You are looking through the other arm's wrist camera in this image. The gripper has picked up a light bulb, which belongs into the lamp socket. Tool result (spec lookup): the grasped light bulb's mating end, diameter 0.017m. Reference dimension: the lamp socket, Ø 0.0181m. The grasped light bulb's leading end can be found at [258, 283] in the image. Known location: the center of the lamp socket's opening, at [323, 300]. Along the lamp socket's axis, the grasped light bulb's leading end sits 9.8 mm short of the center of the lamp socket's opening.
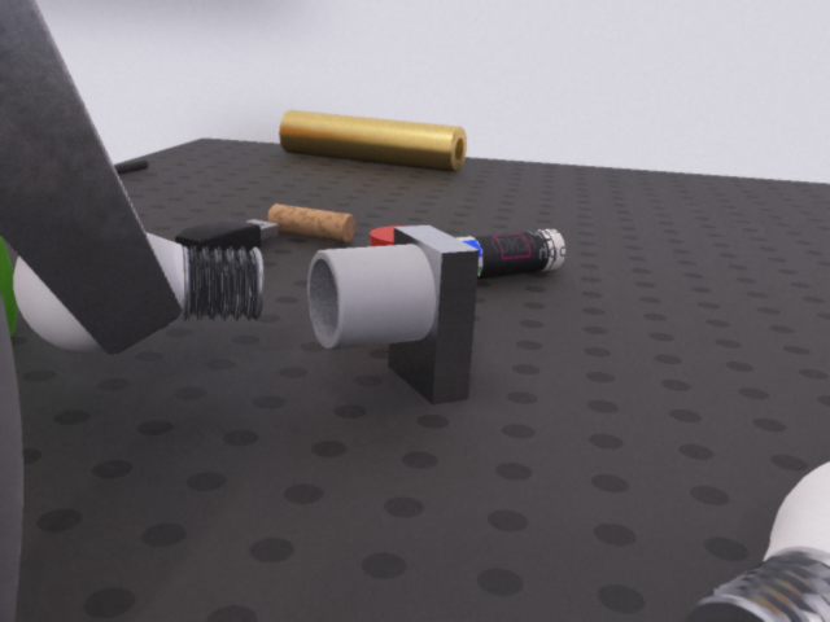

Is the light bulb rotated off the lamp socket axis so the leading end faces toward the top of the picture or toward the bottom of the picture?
down
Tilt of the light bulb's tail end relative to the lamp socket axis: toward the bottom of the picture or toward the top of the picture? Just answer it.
up
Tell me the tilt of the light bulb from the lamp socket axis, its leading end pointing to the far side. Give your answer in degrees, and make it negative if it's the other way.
-7
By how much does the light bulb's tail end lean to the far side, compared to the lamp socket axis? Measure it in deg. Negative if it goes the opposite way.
7
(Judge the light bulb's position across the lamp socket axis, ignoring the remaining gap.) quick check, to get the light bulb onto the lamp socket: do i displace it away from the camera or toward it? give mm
toward the camera, 15.1 mm
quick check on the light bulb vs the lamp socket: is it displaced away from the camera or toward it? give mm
away from the camera, 15.1 mm
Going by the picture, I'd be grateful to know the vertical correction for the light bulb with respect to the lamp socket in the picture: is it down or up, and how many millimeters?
Down, 4.8 mm
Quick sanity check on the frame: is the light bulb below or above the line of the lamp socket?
Above
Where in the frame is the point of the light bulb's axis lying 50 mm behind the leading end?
[18, 282]
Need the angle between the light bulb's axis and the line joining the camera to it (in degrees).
81°
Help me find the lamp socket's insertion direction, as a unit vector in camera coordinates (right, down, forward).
[0.90, -0.09, 0.42]
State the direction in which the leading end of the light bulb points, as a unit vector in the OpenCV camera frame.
[0.95, -0.01, 0.31]
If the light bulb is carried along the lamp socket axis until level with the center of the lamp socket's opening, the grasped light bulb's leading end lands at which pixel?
[299, 280]
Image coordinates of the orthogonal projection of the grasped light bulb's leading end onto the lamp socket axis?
[279, 304]
